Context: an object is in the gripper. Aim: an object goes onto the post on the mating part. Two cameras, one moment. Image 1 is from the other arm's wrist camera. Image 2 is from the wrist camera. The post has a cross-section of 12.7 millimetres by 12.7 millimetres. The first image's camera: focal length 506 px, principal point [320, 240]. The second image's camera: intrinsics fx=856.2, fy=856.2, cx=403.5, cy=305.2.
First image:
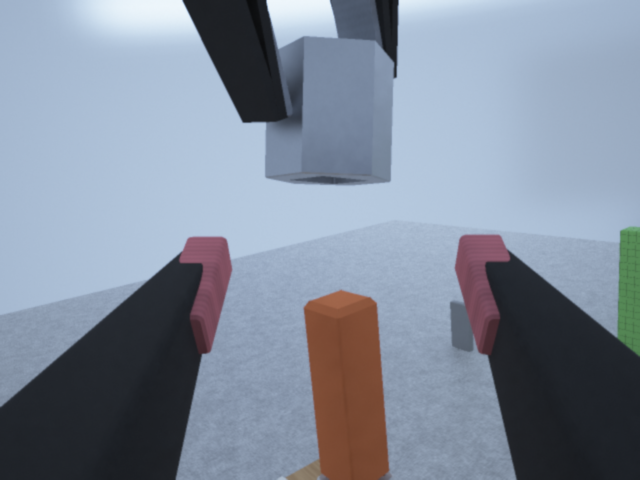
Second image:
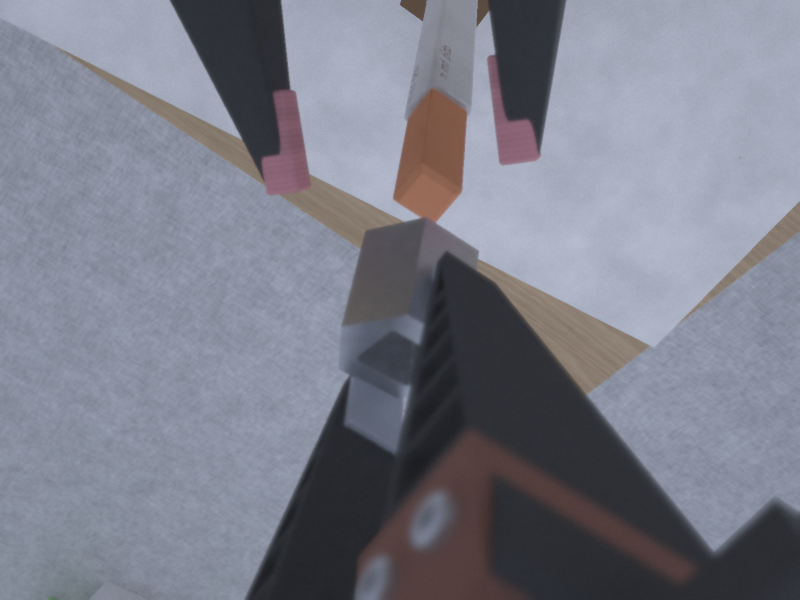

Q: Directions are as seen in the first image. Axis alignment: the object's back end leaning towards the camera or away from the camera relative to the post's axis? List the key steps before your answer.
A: If it were straight, the object would be seen about 85° from end-on
It's seen about 95° from end-on
Its back end leans 95 - 85 = 10° away from the camera, so its leading end points towards the camera
So: Away

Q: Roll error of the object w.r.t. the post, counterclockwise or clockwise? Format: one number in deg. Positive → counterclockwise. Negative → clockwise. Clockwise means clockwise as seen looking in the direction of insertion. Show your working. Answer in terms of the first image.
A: Across its leading end, its midline runs from [282, 175] to [369, 184]
Matched to the post, that would run from [283, 175] to [367, 184]
So it's rolled about 3° clockwise
So: -3

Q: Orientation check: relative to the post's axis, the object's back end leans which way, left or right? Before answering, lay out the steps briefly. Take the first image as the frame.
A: Leading end at [328, 180]
20 mm back along its center line: [330, 89]
If it were straight, that would be at [320, 86]
The difference has a component of 10.4 px right
At about 4.62 px/mm, that's 10.4 / 4.62 = 2.3 mm
Its back end leans asin(2.3 / 20) = 7° that way, so its leading end points left
So: Right
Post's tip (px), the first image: [339, 298]
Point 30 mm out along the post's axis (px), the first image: [327, 169]
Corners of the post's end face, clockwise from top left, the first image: [307, 300], [341, 289], [371, 297], [337, 309]
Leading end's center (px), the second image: [418, 262]
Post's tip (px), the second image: [426, 197]
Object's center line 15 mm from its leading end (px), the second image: [408, 314]
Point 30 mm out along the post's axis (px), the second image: [417, 268]
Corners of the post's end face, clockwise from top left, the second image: [421, 170], [457, 194], [431, 223], [396, 201]
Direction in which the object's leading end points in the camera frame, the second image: [0.15, -0.75, 0.64]
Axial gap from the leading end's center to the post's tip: 27.6 mm
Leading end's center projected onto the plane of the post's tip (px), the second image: [426, 197]
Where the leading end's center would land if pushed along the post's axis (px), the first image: [339, 299]

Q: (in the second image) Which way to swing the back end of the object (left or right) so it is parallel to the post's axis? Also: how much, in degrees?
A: 2° right

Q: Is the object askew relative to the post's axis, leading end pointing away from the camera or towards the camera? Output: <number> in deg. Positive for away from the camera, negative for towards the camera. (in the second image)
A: -12

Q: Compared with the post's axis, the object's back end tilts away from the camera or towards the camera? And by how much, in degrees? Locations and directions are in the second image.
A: 12° away
